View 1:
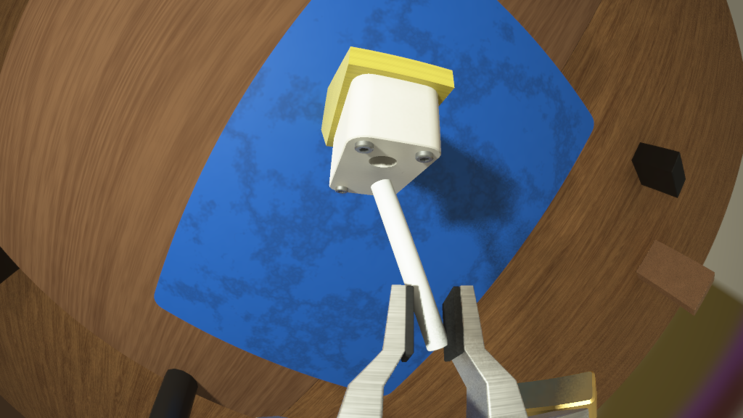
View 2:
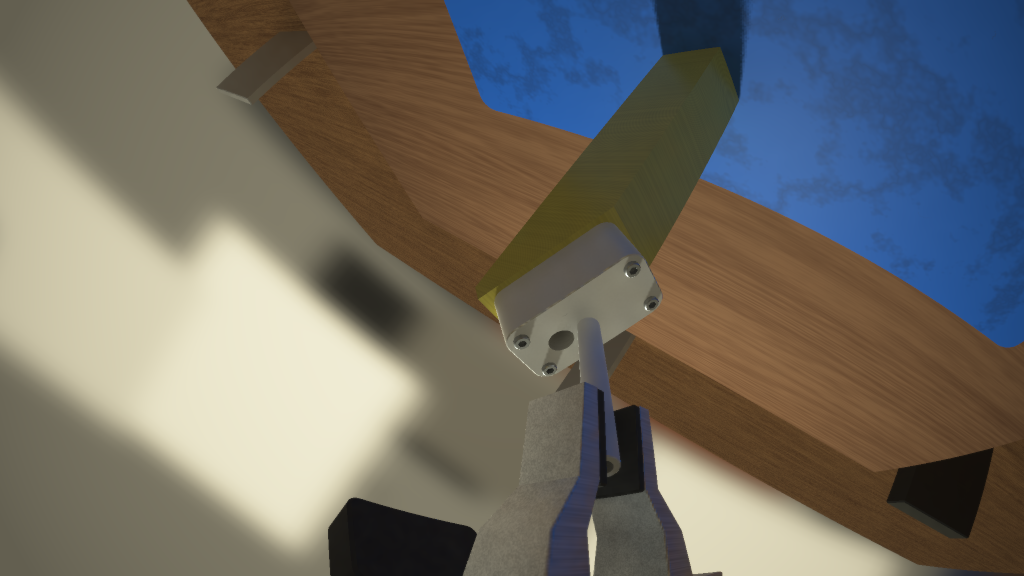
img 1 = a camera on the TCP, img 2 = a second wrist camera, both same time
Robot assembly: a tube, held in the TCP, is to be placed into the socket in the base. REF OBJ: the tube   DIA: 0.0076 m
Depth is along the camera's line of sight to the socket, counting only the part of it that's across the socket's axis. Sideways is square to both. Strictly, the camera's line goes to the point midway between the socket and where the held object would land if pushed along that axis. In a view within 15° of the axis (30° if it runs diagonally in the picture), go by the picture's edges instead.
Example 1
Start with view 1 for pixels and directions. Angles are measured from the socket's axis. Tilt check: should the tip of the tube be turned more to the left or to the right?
right

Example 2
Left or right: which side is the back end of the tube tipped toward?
Right

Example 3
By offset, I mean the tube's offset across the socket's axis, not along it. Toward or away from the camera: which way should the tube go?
Toward the camera

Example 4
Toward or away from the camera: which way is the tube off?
Away from the camera

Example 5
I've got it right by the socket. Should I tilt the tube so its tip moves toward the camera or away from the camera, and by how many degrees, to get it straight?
Tip toward the camera, 3°

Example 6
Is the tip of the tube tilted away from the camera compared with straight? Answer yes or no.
yes

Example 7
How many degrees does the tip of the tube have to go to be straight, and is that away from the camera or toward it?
3°, toward the camera
